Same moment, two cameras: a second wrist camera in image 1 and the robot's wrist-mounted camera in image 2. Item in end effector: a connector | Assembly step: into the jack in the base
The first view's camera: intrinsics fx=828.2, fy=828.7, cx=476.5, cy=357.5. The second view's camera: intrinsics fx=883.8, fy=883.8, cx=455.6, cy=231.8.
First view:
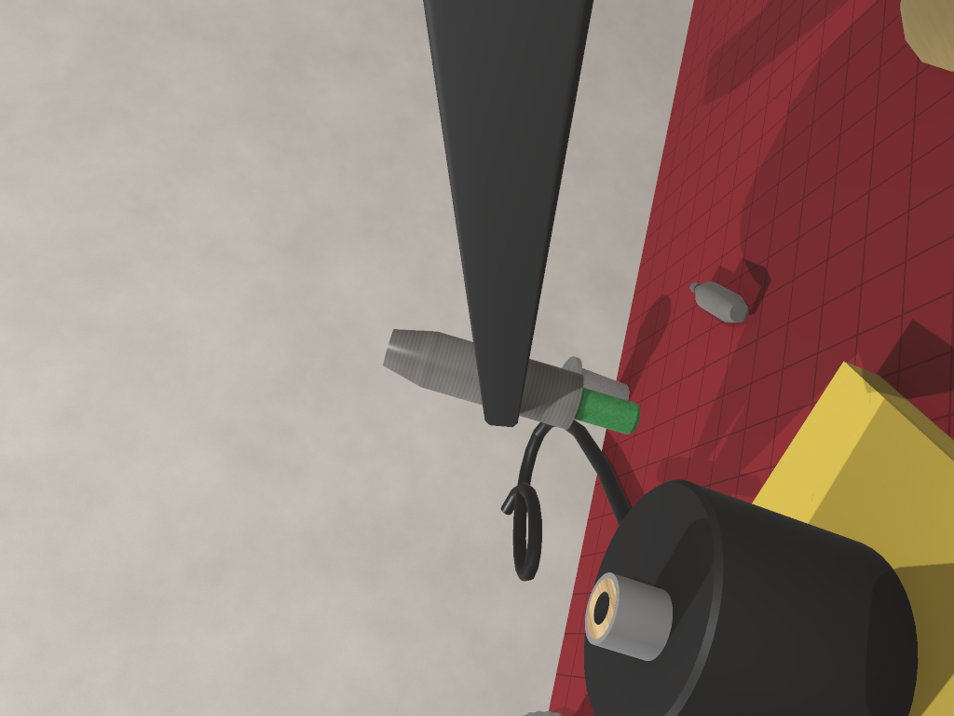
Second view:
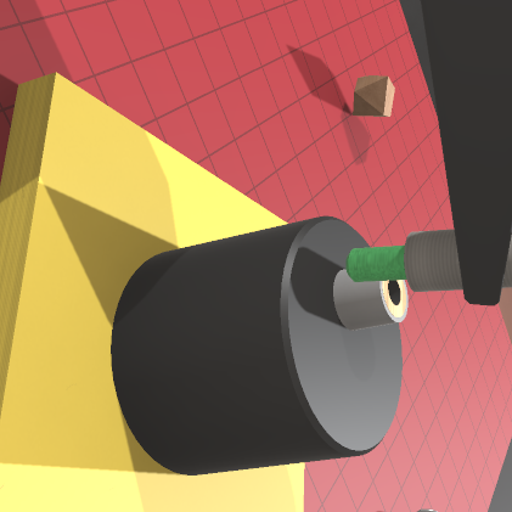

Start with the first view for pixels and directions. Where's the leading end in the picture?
[636, 420]
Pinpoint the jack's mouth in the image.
[601, 608]
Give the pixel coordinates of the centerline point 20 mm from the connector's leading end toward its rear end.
[522, 386]
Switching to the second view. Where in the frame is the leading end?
[350, 265]
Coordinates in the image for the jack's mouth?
[394, 291]
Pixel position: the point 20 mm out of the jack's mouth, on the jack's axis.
[487, 273]
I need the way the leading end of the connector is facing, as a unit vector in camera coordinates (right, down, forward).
[-0.96, 0.06, 0.28]
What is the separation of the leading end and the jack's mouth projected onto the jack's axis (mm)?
8.2
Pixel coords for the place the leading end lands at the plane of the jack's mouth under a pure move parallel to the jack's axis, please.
[306, 274]
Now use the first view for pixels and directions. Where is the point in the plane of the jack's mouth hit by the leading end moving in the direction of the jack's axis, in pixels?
[679, 435]
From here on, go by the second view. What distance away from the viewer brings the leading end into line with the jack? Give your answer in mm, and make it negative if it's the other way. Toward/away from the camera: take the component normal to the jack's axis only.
+33.0
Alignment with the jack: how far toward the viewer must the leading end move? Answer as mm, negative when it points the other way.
-33.0
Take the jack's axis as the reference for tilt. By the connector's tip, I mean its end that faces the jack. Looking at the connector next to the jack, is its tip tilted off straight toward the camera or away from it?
Its tip is tilted off toward the camera.
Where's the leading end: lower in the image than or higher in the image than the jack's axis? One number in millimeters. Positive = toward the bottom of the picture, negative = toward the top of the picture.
-6.0
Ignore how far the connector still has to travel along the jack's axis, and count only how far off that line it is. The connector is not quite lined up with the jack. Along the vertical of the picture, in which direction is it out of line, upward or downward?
Upward
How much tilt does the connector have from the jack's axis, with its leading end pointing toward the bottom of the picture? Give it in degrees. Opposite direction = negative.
-7
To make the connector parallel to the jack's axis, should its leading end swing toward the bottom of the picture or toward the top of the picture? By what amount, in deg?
7° down
